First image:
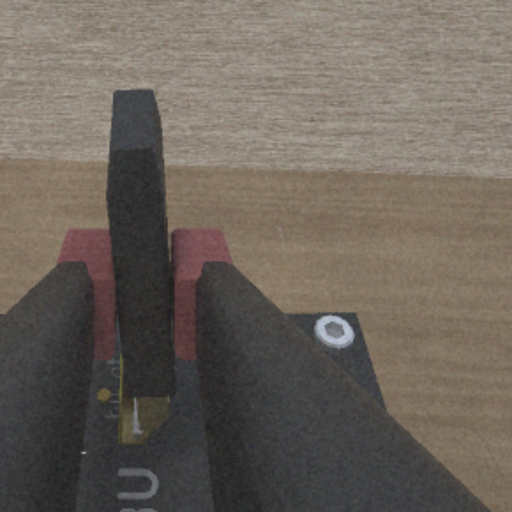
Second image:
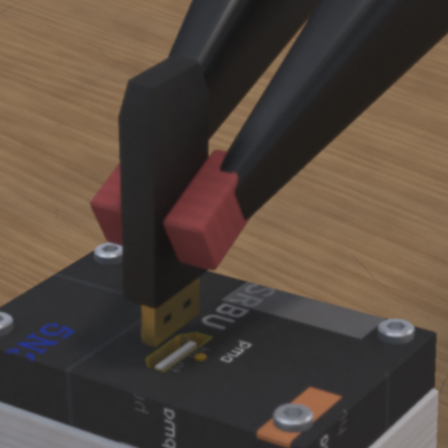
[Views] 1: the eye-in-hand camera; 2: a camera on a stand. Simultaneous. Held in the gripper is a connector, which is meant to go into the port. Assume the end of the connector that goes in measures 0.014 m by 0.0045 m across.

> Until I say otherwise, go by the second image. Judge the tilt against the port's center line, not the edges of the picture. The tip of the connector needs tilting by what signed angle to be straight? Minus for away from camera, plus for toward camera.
+4°

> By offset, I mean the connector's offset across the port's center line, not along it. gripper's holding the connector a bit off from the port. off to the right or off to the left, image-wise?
to the left

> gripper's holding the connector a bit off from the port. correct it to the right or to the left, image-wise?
to the right

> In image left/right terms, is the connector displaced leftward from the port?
Yes

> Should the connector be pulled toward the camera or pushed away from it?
pulled

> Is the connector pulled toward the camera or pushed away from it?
pushed

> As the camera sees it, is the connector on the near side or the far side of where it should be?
the far side
